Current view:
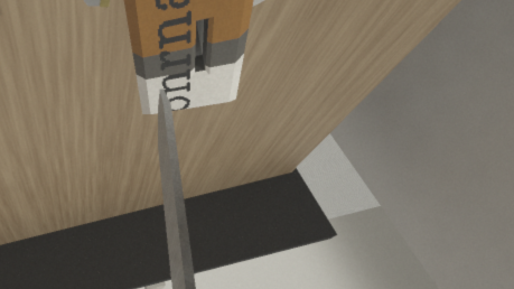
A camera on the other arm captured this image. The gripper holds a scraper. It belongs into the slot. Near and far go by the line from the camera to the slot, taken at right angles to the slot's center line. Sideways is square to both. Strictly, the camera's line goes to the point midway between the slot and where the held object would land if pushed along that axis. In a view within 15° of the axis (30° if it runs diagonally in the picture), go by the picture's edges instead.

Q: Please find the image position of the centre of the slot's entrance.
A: (201, 50)
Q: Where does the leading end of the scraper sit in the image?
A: (160, 98)
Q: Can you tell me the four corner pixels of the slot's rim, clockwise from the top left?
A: (196, 23), (209, 21), (205, 73), (195, 75)
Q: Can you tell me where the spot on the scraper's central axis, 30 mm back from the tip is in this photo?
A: (175, 230)
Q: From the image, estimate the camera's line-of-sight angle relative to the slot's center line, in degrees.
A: 46°
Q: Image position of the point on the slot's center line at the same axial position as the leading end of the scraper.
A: (207, 80)
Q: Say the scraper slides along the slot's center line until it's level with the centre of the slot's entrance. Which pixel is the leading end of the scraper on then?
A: (157, 68)
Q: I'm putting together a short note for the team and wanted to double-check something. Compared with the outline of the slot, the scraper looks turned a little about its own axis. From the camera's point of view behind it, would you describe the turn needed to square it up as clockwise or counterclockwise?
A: Counterclockwise
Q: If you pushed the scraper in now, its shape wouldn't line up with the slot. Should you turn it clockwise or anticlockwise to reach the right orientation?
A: Turn it anticlockwise.
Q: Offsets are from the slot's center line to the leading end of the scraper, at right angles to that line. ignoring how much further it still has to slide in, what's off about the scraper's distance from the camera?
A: it's too far
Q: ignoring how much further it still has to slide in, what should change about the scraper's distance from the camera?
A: make it closer
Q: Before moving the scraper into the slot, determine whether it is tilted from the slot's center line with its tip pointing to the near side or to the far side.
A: Far side
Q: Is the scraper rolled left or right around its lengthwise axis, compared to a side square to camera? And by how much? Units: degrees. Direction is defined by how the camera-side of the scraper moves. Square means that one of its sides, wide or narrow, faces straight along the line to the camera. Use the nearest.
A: Right, 9°
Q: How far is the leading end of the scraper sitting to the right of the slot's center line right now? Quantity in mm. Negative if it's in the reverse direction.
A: -9.1
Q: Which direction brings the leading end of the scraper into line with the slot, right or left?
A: Right
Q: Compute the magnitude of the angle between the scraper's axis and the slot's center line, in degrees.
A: 6°
